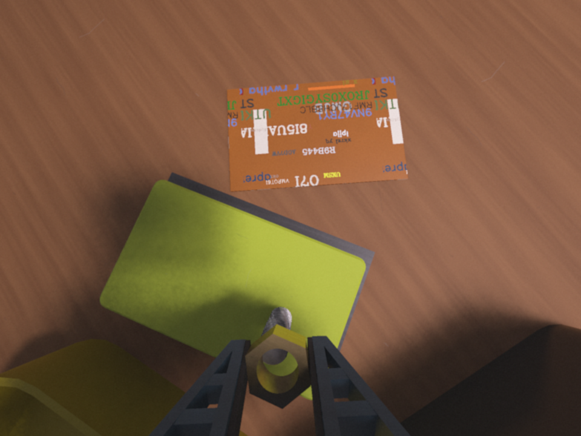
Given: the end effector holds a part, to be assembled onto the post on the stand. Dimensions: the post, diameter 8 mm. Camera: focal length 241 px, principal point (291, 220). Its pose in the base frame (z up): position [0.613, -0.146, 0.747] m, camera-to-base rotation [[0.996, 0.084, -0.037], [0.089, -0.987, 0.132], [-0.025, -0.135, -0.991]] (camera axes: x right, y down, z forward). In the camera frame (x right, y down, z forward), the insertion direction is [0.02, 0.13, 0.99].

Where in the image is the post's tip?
(272, 348)

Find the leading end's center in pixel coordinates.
(280, 356)

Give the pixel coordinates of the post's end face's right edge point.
(287, 352)

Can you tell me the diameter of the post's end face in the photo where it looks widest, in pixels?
33 px

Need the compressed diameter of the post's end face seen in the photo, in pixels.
31 px

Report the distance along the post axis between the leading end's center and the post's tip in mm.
2.6 mm

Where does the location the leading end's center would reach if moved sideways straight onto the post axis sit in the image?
(271, 353)

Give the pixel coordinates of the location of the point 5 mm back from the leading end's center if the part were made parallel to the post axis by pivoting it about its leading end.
(279, 365)

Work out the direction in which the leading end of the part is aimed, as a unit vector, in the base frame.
[0.03, 0.03, -1.00]

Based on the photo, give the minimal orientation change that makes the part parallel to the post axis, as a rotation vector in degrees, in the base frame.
[-2, 2, 0]

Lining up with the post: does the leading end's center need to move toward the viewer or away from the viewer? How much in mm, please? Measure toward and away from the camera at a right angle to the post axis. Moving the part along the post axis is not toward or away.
toward, 0.1 mm

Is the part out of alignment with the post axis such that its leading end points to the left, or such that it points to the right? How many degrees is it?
right, 1.6 deg

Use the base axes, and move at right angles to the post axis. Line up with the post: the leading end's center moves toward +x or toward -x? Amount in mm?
-x, 2.3 mm

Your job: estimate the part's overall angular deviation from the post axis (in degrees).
2.4 deg
